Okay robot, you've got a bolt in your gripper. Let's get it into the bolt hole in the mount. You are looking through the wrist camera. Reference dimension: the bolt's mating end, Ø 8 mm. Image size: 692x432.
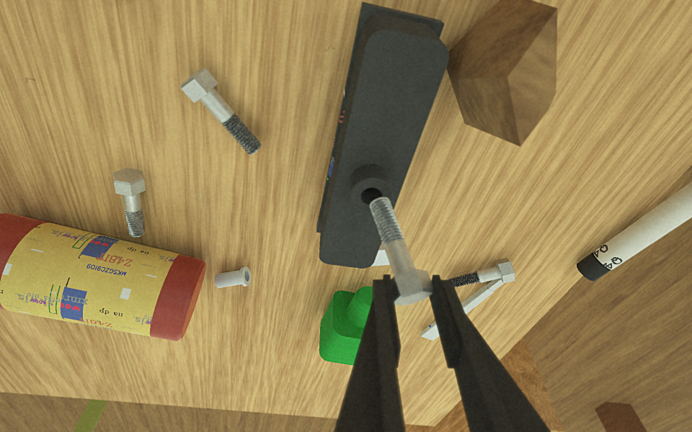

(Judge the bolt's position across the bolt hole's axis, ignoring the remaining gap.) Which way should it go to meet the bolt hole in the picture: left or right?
Left
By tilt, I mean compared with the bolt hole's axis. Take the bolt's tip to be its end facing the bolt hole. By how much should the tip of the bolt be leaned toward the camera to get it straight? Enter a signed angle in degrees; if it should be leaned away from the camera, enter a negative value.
-21°
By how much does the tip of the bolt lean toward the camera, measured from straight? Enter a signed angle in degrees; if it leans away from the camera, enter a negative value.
21°
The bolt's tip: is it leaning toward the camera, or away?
toward
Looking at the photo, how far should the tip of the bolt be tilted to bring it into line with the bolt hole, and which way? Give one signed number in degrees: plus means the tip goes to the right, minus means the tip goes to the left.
11°
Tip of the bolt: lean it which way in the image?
Right
